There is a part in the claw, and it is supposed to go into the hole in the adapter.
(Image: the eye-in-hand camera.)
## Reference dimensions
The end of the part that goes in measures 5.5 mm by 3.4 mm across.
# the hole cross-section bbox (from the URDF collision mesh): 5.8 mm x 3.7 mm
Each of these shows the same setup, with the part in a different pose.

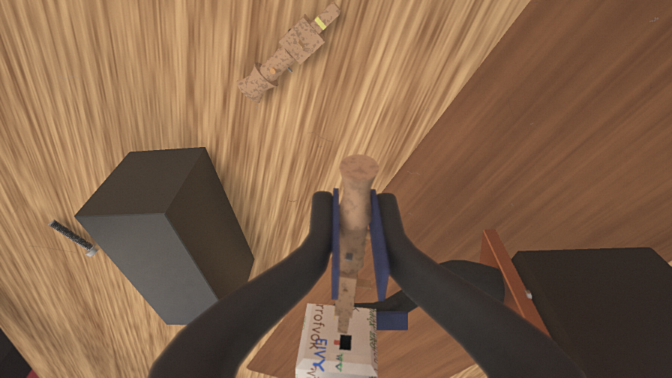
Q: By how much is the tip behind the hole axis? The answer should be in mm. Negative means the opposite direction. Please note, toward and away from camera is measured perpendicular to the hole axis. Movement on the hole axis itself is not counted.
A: +0.4

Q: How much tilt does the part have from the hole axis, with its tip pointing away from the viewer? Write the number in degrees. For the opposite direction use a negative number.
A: -0.1

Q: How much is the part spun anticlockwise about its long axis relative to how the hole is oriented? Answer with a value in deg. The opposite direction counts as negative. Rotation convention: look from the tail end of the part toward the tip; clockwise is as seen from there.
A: -4.4

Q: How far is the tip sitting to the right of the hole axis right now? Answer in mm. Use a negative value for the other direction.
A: -1.2
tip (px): (343, 328)
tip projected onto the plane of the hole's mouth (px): (342, 341)
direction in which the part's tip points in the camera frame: [-0.05, 0.87, 0.50]

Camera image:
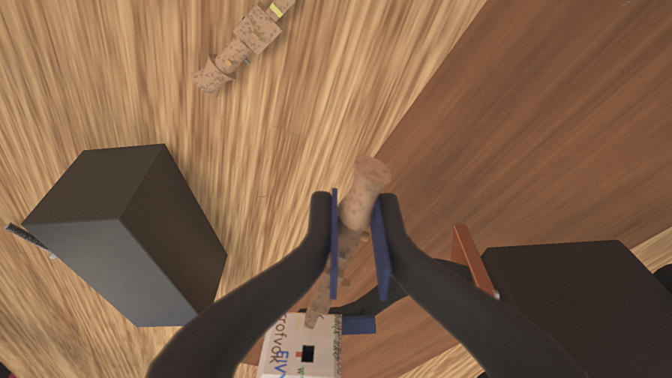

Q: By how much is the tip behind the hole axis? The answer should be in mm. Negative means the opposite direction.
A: +6.6

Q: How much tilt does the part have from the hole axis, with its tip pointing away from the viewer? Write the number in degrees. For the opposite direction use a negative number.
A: -1.2

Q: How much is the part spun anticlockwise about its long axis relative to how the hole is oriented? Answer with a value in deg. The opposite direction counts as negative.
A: -1.6

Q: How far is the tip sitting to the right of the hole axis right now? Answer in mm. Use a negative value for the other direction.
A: +0.3
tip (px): (308, 322)
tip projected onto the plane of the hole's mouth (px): (308, 336)
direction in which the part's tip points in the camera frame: [-0.30, 0.82, 0.48]

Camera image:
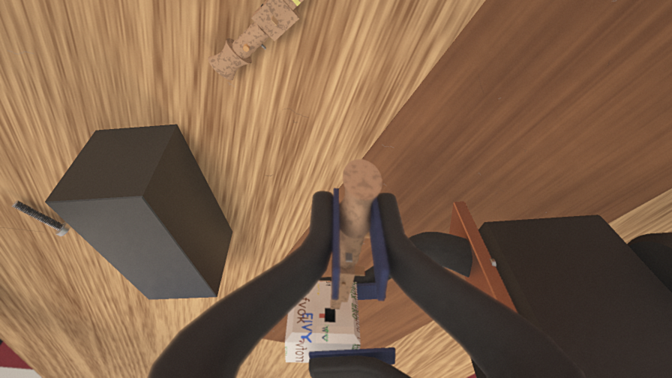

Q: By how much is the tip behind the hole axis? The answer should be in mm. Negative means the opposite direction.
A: 0.0

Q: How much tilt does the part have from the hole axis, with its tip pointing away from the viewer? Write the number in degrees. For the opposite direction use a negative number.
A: +6.5

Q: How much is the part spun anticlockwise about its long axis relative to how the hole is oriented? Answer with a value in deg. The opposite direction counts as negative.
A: -0.6

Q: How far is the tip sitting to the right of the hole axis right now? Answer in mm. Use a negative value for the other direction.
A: +1.4
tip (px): (334, 303)
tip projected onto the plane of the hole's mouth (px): (333, 315)
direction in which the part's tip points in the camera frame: [-0.11, 0.73, 0.67]

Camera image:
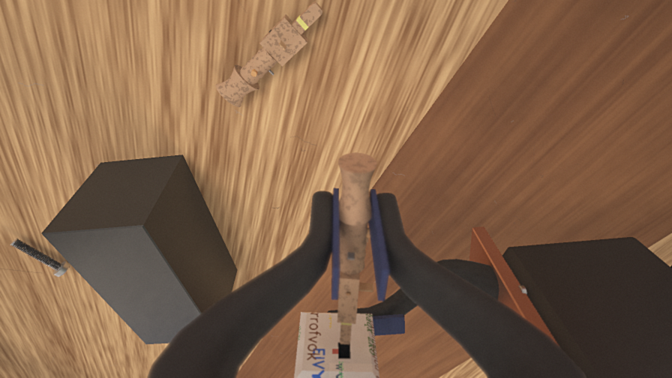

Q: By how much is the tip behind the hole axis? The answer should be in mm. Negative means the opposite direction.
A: +0.1

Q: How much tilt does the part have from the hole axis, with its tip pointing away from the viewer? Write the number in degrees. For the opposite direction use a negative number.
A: -4.8

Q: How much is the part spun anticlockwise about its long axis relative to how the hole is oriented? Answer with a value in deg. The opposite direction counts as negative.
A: -4.4

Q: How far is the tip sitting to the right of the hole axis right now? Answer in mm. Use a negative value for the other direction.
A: 0.0
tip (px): (345, 338)
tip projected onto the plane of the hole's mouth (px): (344, 350)
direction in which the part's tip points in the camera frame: [-0.04, 0.91, 0.40]

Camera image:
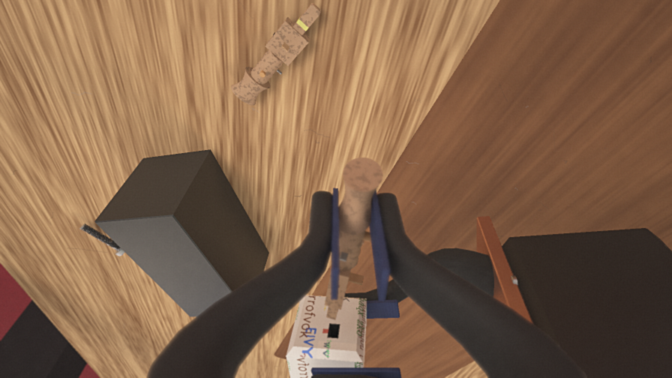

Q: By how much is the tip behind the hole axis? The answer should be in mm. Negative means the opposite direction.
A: -0.1

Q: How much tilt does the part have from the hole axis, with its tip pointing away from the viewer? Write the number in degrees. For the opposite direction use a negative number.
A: +6.5

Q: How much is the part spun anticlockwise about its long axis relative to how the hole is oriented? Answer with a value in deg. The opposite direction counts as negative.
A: -6.1

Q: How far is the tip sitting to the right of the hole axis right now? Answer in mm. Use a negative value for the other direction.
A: 0.0
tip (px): (332, 313)
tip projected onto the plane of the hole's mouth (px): (333, 331)
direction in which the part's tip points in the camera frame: [-0.13, 0.79, 0.60]

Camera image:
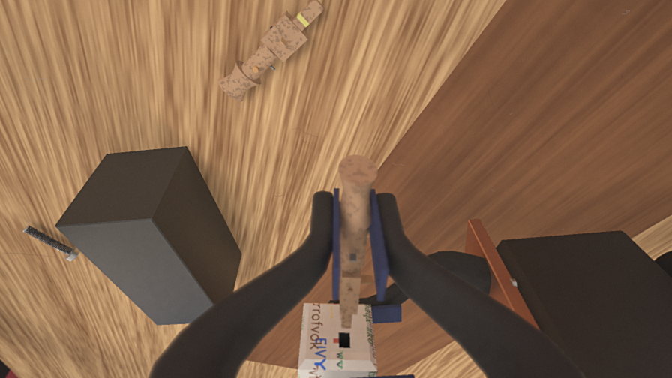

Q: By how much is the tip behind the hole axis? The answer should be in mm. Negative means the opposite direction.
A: 0.0

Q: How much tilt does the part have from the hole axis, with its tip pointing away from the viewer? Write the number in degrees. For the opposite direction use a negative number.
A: 0.0

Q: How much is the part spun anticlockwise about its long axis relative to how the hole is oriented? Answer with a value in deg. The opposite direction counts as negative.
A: 0.0

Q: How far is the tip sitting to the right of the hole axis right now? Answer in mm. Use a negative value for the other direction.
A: 0.0
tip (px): (345, 322)
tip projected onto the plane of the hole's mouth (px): (344, 339)
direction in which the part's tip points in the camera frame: [-0.03, 0.84, 0.54]

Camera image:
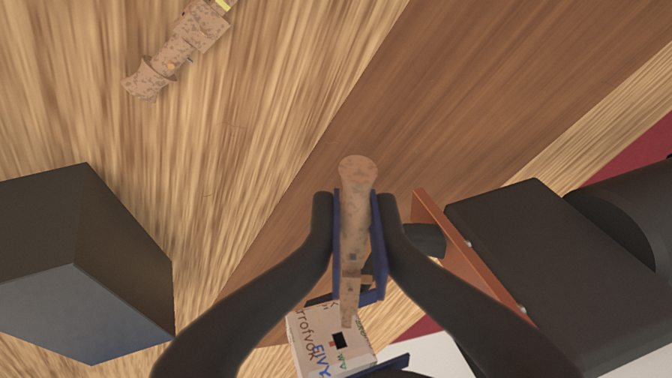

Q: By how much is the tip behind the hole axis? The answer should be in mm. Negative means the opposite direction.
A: +0.7

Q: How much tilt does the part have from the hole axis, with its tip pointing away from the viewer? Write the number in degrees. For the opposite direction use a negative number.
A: -5.8

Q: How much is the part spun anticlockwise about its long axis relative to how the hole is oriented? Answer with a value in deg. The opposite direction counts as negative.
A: -19.4

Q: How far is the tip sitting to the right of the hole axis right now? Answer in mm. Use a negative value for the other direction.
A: +1.3
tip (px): (345, 322)
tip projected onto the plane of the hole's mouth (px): (343, 339)
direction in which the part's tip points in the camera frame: [-0.03, 0.84, 0.54]

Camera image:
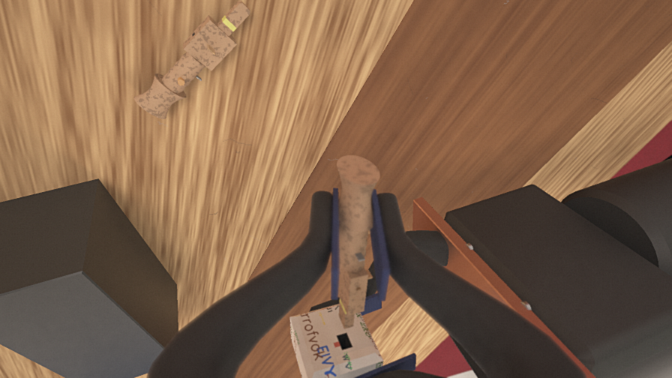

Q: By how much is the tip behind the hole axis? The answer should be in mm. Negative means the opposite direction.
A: -0.1

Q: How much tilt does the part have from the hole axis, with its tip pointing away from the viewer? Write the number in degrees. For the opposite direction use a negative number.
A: 0.0

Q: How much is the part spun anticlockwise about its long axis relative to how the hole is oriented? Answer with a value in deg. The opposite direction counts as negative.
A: 0.0

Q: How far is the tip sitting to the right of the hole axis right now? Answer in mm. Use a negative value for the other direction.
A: 0.0
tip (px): (345, 322)
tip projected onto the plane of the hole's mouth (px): (344, 341)
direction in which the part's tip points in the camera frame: [-0.03, 0.84, 0.54]
